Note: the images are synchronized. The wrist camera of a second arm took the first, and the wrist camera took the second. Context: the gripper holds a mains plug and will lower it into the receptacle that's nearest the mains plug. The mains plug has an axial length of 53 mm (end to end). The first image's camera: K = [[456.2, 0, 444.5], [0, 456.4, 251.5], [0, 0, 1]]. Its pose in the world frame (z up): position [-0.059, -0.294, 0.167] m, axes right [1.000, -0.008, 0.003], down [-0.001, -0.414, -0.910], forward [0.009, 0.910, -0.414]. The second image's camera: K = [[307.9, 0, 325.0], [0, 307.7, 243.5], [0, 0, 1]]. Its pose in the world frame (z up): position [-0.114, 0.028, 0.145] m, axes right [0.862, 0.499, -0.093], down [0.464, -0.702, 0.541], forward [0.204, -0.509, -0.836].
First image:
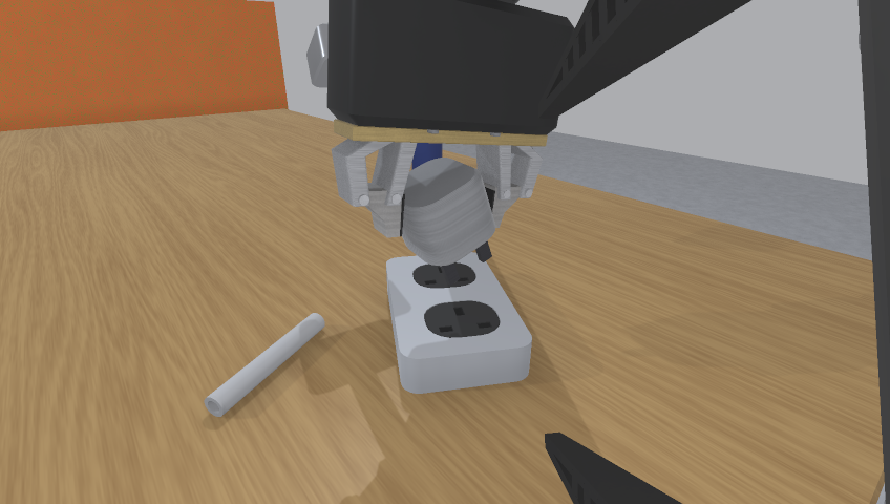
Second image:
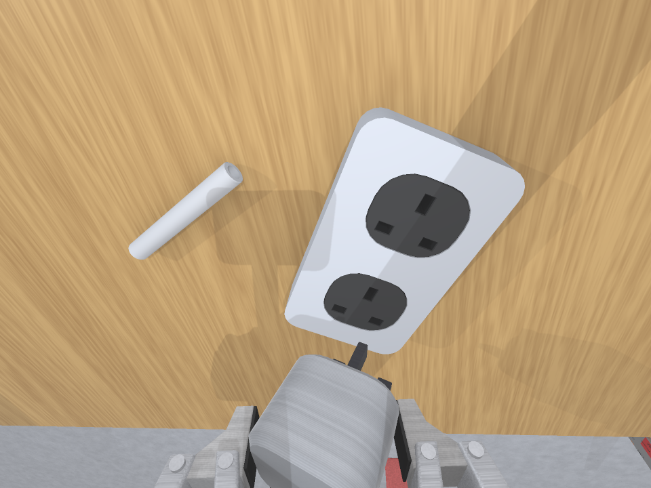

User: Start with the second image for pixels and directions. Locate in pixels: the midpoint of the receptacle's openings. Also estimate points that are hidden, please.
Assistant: (364, 304)

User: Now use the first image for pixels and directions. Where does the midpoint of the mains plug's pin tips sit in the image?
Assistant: (459, 262)

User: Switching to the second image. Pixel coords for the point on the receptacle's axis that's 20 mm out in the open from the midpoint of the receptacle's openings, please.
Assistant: (365, 333)

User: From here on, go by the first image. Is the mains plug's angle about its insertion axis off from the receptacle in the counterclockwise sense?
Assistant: Yes.

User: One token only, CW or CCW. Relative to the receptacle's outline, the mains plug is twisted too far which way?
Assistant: CCW

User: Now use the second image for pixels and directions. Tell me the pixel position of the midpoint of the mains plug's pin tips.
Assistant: (362, 359)

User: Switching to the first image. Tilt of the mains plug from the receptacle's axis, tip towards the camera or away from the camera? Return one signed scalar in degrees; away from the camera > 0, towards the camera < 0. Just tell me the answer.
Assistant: 14

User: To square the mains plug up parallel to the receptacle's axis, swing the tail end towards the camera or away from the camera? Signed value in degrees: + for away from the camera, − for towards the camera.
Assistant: 14

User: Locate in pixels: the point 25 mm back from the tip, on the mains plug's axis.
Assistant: (446, 226)

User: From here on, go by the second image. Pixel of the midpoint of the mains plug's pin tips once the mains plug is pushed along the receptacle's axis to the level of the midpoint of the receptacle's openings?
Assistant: (362, 302)

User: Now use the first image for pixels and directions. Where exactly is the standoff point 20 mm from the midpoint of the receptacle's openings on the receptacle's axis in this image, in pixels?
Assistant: (462, 287)

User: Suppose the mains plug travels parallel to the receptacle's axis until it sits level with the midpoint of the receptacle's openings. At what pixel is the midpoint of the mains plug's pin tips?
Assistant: (458, 317)

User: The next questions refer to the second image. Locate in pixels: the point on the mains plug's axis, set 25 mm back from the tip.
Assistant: (339, 411)

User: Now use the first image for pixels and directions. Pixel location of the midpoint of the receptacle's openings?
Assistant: (461, 317)

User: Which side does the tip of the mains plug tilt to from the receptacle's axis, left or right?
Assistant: right
